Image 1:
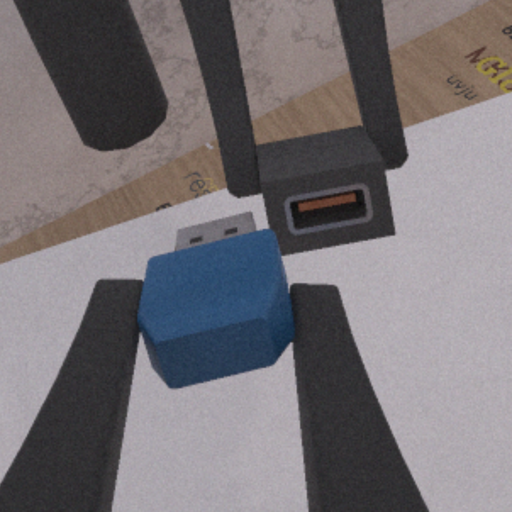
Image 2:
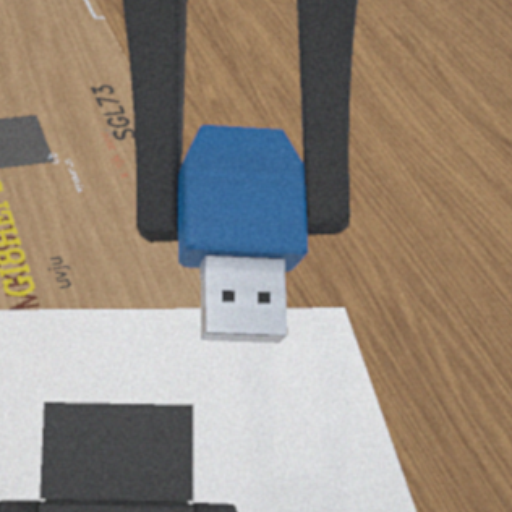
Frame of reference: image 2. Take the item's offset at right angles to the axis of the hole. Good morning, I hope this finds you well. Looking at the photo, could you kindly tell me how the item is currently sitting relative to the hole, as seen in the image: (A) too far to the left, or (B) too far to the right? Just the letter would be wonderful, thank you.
B

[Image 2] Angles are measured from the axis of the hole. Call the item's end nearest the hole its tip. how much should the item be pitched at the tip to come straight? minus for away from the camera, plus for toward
-3°

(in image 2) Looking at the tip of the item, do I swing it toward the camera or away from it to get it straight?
Away

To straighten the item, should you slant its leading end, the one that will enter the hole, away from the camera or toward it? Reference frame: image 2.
away

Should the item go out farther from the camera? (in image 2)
Yes

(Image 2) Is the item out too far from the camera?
No

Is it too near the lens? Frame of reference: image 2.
Yes
